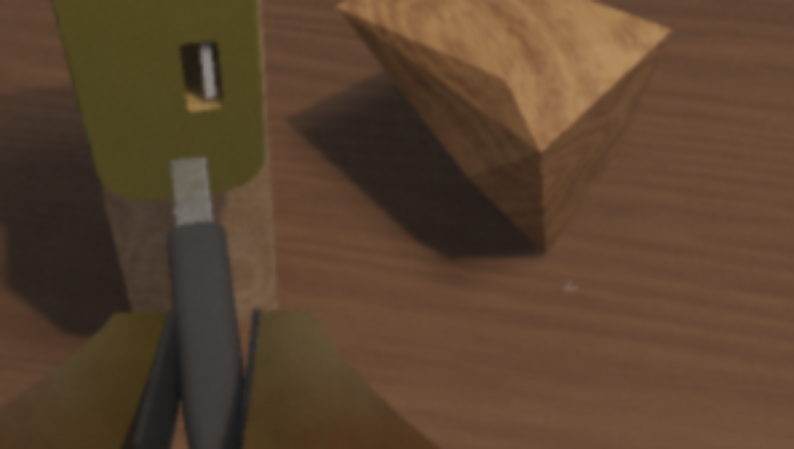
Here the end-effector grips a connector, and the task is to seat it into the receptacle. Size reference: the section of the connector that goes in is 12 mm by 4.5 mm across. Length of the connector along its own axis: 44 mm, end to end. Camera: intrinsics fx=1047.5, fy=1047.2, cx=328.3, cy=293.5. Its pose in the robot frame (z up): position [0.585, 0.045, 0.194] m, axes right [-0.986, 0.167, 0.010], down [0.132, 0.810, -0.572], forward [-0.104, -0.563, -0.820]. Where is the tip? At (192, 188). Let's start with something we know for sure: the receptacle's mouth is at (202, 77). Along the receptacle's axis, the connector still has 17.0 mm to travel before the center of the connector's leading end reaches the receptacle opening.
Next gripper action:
Move the connector 3.5 mm to the right and 4.0 mm nearer to the camera. Then push it straight in.
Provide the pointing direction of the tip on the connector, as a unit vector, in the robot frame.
[-0.01, -1.00, -0.03]
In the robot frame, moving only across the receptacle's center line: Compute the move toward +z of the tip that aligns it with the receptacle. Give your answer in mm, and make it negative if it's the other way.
4.0
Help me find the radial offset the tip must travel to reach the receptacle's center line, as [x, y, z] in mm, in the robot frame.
[-3.4, 0.0, 4.0]
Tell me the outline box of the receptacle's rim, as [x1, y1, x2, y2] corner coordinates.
[178, 40, 224, 111]
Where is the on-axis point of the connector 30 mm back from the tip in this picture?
(212, 374)
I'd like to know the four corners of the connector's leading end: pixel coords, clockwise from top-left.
(170, 159), (204, 155), (212, 215), (180, 219)
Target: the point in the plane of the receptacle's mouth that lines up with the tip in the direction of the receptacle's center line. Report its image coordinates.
(181, 100)
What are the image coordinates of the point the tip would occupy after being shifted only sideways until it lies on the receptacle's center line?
(215, 165)
